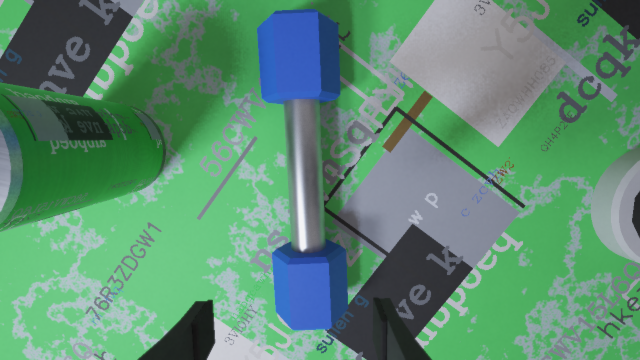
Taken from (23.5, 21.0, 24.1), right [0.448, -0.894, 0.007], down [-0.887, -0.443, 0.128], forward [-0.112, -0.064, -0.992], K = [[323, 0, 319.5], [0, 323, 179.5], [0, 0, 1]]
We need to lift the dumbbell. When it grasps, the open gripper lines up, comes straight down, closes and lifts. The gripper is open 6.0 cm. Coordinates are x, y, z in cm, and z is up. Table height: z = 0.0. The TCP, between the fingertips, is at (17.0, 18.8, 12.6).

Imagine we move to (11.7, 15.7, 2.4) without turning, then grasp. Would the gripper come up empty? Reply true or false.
true
